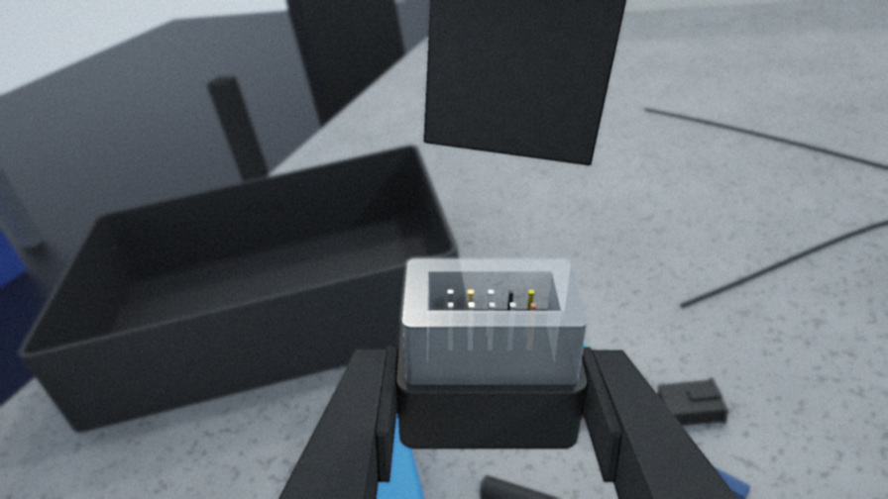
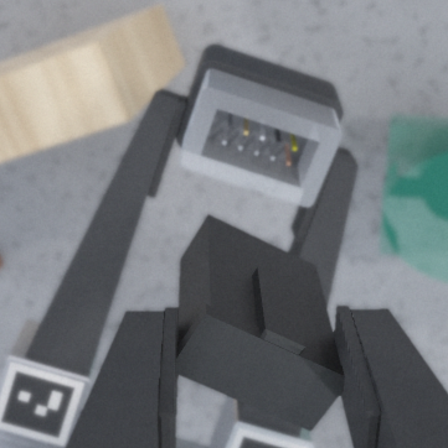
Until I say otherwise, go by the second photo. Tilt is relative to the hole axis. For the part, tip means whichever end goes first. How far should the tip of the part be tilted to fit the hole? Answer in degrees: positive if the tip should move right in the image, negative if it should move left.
+3°
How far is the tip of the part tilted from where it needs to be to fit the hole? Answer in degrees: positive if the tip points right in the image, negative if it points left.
-3°
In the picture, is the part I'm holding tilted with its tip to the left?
Yes
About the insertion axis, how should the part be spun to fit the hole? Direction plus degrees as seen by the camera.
CCW 11°
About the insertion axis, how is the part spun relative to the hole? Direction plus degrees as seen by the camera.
CW 11°
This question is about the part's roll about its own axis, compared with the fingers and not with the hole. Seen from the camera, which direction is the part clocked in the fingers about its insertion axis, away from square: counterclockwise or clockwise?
clockwise
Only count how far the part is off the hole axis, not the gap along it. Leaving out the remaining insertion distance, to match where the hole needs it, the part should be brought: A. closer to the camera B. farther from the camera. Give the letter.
A
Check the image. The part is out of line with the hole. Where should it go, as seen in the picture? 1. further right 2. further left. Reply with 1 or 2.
1
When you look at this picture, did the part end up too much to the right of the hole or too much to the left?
left
